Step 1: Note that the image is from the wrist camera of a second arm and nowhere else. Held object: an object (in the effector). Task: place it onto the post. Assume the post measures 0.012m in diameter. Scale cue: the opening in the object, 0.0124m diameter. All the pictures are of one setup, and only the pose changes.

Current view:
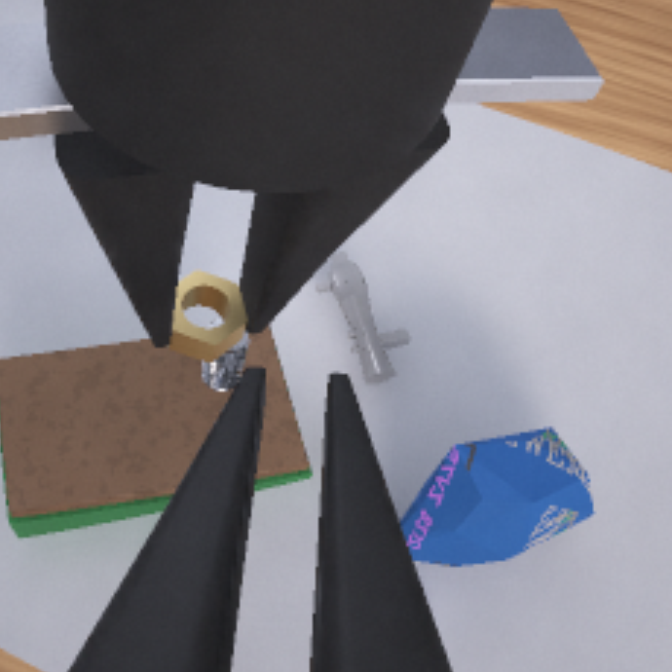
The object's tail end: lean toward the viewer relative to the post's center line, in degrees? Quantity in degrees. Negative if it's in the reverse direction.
0.4
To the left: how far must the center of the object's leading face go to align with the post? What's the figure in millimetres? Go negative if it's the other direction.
-7.6

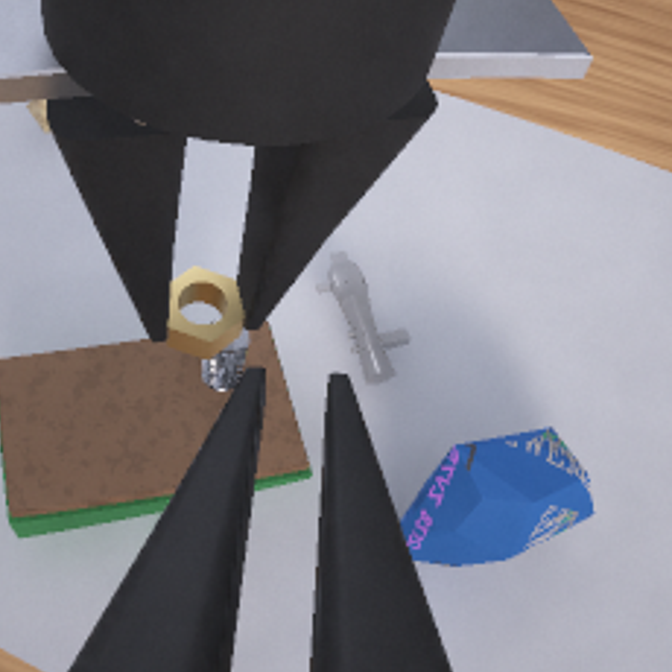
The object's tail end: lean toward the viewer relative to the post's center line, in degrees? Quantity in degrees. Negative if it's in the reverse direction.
1.4
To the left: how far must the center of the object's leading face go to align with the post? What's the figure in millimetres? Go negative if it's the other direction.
-8.0

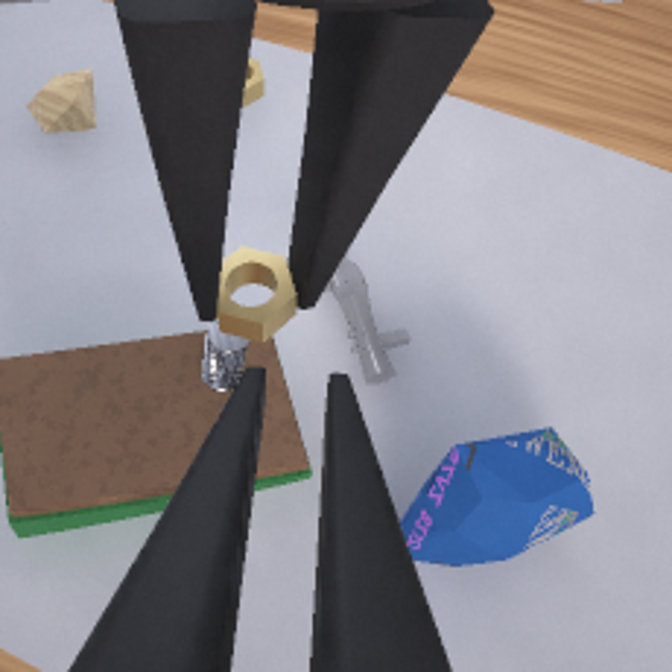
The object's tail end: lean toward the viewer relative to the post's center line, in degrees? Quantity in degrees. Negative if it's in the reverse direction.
3.9
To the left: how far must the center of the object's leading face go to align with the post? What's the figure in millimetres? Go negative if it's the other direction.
4.8

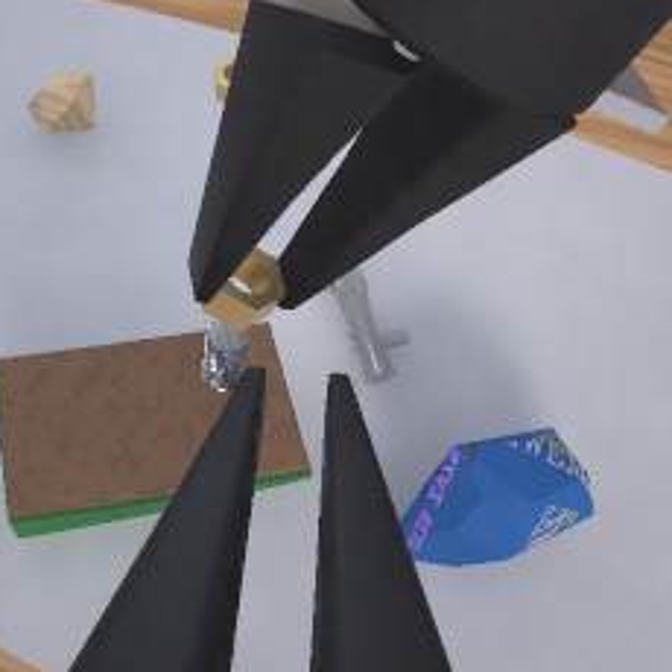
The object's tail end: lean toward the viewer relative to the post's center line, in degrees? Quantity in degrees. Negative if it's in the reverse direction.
-6.8
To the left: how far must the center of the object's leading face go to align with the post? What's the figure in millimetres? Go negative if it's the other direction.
-0.9

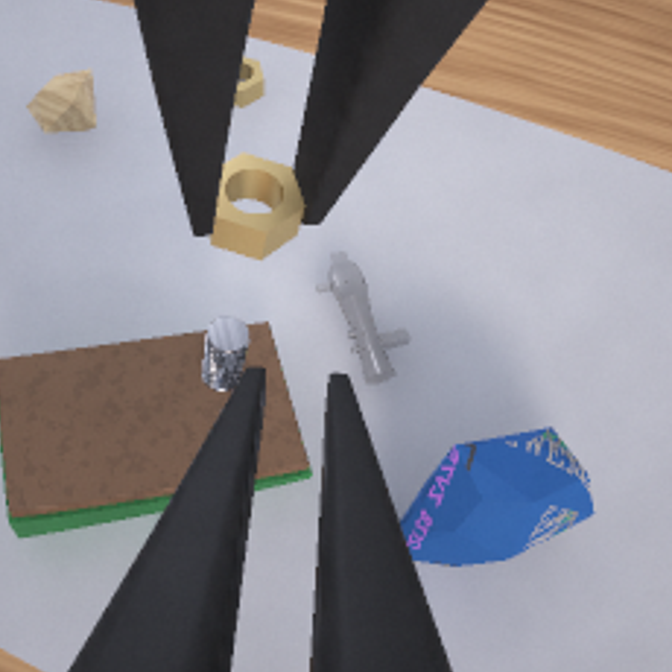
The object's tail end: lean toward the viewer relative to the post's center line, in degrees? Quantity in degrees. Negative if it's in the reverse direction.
0.0
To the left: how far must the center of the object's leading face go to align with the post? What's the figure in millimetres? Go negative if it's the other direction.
0.0

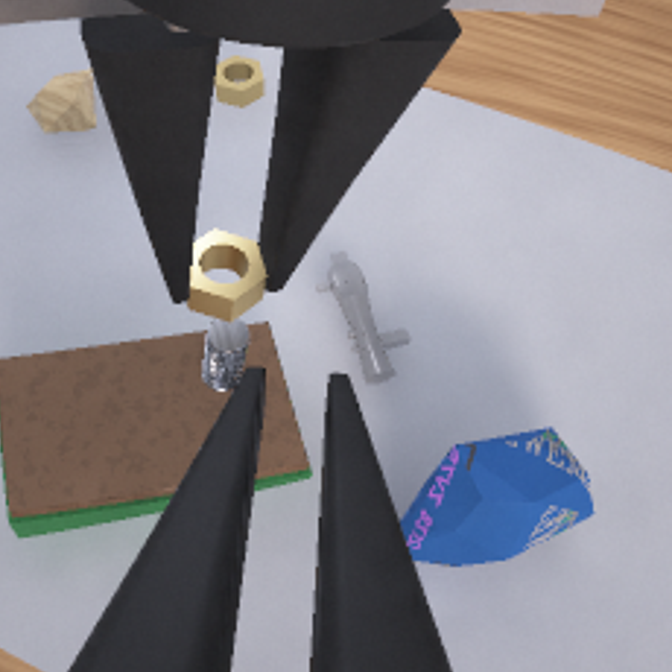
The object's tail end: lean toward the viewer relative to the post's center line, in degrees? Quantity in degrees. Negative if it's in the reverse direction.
-2.4
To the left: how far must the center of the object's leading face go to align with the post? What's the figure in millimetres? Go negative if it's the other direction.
-3.9

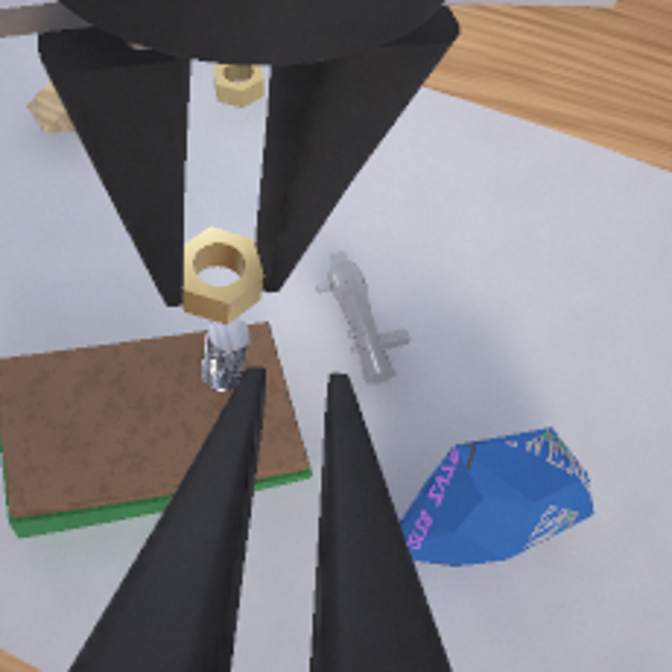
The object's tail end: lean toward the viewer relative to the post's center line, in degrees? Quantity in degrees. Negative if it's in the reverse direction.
1.2
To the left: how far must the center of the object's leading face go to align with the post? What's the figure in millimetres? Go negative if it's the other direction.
-4.6

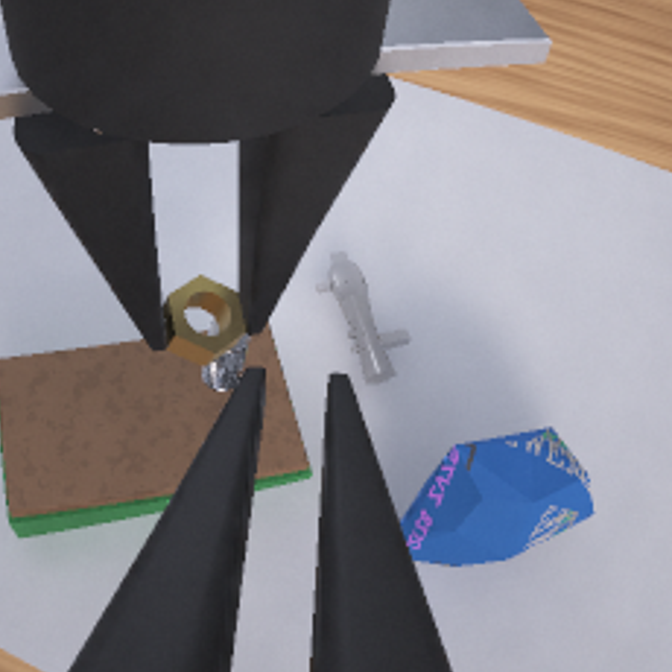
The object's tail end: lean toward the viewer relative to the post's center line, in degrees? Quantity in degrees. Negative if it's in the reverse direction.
4.0
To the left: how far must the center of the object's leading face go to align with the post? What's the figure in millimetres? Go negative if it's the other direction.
-8.6
